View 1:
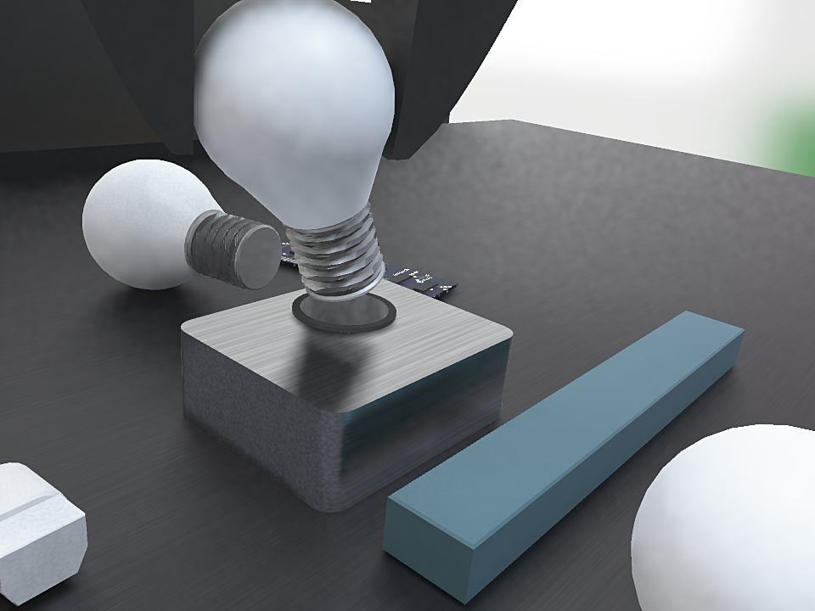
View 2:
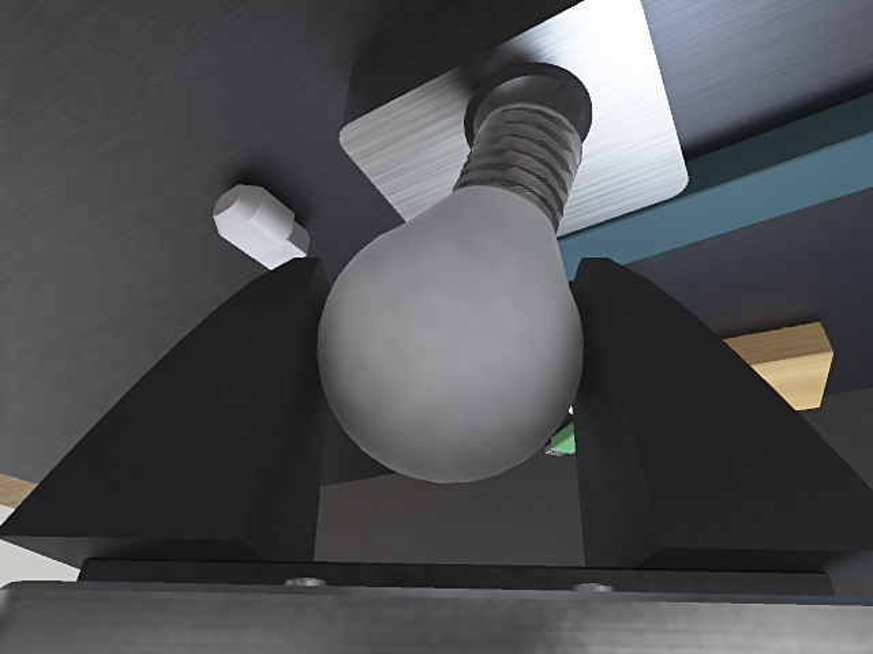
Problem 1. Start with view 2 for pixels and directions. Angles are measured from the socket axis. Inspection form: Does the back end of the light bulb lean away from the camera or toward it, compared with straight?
The back end leans 4° away from the camera.
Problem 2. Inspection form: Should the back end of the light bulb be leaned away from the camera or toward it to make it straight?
The back end should be leaned 4° toward the camera.
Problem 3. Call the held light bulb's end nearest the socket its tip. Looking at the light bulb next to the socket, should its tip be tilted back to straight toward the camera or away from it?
Its tip should be tilted back away from the camera.
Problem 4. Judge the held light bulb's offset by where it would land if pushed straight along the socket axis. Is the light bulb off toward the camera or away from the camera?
toward the camera
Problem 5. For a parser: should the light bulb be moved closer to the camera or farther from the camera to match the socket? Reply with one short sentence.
It should be moved farther from the camera.
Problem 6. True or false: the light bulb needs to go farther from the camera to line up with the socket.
True
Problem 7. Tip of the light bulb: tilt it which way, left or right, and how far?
21° to the left
